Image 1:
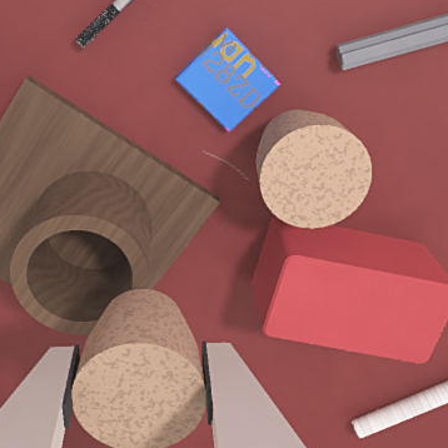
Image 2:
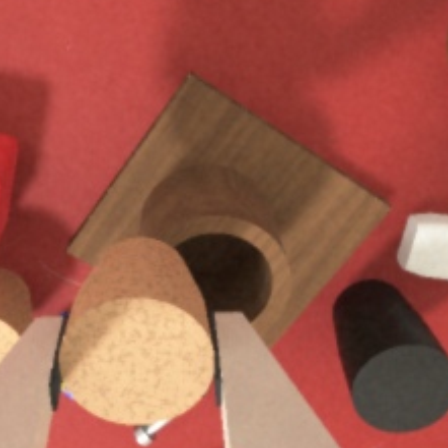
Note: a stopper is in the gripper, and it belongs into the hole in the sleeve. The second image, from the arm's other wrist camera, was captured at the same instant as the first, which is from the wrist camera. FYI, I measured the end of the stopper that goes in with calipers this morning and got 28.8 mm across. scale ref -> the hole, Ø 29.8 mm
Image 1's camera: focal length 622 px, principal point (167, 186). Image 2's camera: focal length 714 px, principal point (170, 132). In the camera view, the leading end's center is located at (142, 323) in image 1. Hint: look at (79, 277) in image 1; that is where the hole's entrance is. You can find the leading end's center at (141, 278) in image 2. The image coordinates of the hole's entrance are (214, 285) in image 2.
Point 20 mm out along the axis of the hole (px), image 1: (69, 319)
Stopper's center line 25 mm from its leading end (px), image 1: (139, 385)
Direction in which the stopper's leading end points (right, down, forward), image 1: [-0.01, -0.37, 0.93]
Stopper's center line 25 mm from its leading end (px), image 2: (137, 347)
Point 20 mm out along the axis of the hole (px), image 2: (220, 334)
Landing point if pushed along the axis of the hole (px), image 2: (142, 256)
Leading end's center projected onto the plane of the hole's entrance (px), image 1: (144, 303)
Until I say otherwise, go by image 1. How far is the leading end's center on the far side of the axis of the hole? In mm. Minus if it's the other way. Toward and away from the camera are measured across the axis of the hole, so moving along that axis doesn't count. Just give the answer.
5.4
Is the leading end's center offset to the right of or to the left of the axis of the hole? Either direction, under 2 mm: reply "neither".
Right
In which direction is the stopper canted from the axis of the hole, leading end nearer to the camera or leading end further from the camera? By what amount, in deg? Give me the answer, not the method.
Further, 1°
